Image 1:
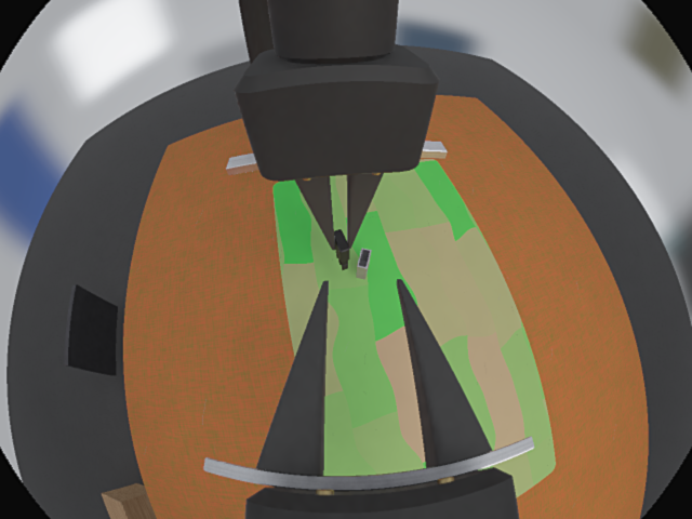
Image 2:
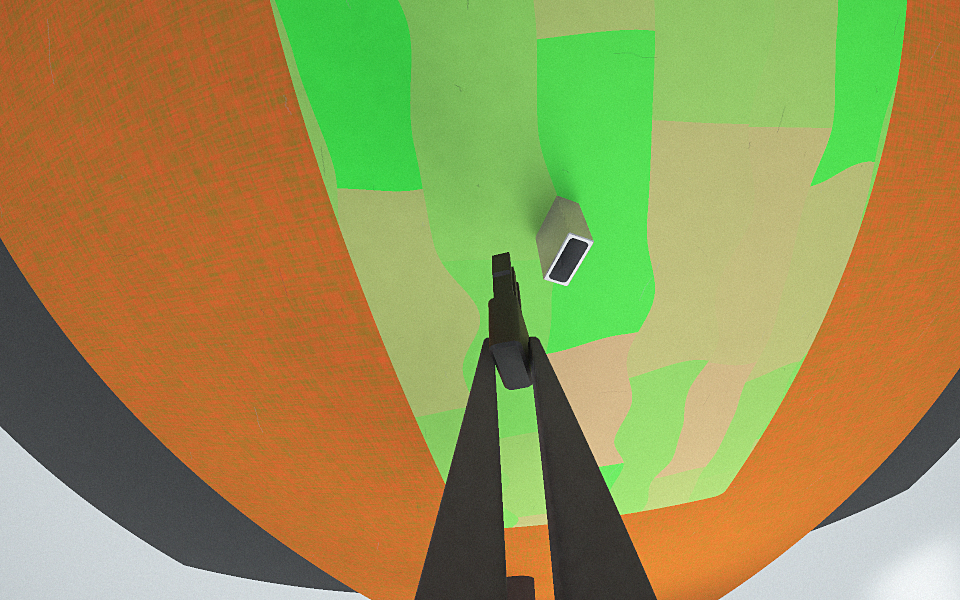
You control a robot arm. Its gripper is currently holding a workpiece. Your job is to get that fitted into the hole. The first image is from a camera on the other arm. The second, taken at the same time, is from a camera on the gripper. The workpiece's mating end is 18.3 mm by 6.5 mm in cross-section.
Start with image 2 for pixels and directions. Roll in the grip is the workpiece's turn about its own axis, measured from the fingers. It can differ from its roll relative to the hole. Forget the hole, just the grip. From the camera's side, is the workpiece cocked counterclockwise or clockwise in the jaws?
counterclockwise

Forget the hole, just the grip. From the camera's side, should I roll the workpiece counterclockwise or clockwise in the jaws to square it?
clockwise

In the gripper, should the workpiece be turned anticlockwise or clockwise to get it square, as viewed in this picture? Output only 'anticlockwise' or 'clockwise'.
clockwise

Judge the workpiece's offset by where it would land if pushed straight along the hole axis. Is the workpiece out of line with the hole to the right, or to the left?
left

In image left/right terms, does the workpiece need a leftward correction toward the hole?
No

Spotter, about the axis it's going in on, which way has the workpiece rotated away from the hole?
Counterclockwise

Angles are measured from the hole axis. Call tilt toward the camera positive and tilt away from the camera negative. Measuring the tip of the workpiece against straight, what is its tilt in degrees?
+2°

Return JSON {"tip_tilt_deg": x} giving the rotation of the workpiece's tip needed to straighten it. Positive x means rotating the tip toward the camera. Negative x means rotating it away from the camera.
{"tip_tilt_deg": -2}
